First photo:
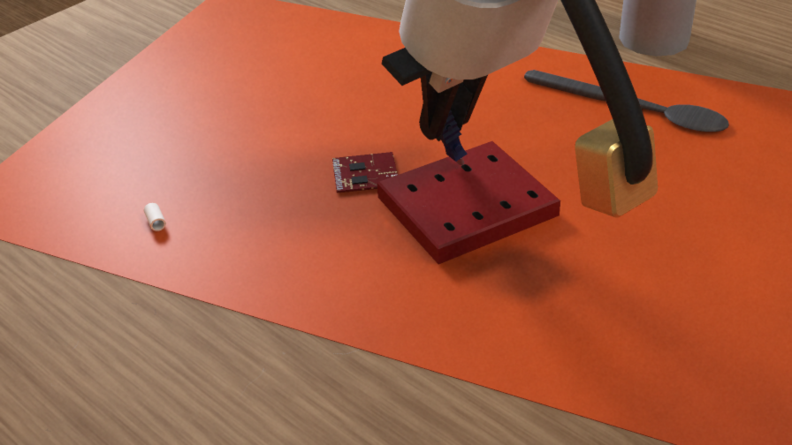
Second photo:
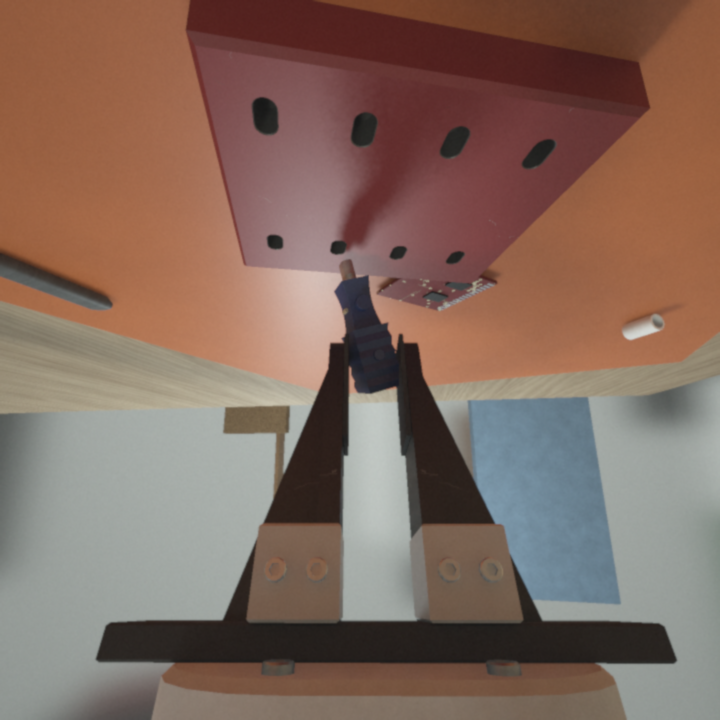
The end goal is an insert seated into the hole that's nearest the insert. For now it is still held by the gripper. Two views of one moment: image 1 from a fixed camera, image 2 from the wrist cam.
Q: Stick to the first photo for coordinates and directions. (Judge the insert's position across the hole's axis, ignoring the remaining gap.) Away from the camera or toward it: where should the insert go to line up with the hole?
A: Toward it
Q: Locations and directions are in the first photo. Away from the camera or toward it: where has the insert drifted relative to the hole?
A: Away from it
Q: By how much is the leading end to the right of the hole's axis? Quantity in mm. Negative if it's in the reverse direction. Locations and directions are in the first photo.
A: -3
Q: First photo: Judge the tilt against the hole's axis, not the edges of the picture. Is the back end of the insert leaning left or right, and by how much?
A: Left, 21°
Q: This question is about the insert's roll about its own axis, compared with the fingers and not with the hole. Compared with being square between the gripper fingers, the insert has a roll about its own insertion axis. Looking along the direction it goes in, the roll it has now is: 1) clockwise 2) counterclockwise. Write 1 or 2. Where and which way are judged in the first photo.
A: 1
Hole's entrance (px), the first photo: (466, 168)
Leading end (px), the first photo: (460, 162)
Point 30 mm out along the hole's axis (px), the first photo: (466, 126)
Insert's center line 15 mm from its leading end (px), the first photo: (451, 143)
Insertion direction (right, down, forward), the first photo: [0.04, 0.77, 0.63]
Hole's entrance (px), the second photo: (338, 247)
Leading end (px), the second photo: (345, 262)
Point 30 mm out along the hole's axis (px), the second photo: (337, 342)
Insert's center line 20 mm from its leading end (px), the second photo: (361, 325)
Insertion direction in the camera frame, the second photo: [0.00, -0.97, 0.25]
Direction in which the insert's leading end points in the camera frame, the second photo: [-0.26, -0.97, -0.01]
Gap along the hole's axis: 3 mm
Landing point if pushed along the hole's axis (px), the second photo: (345, 253)
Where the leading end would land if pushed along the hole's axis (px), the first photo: (460, 167)
